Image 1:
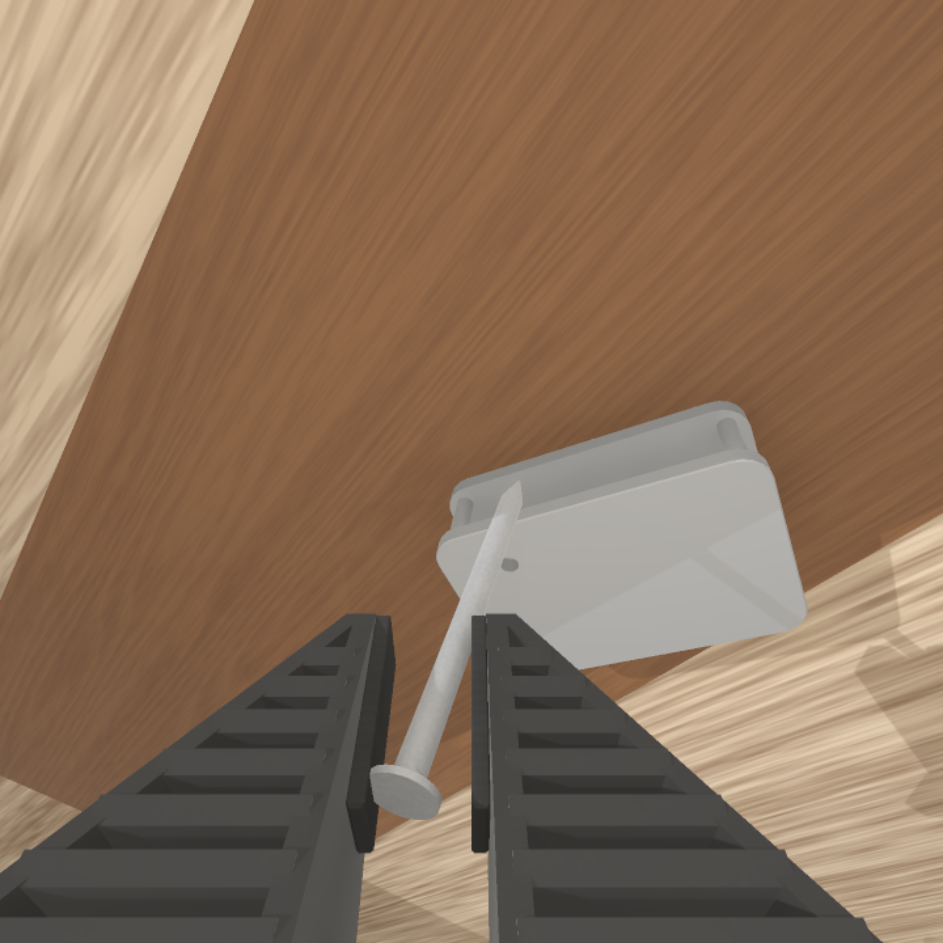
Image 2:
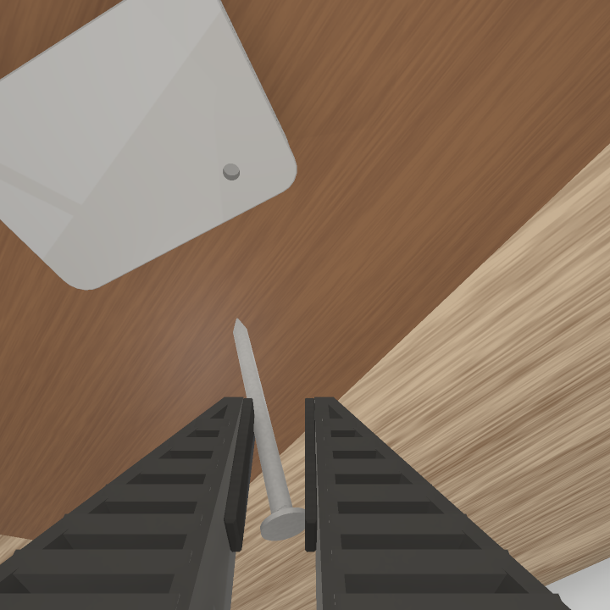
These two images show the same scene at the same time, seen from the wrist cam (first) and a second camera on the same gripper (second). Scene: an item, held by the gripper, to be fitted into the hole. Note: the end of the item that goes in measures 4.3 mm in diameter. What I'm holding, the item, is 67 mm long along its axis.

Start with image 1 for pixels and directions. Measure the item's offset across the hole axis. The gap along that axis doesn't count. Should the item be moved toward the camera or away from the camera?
away from the camera
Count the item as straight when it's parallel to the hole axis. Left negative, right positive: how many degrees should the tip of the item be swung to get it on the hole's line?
-8.1°
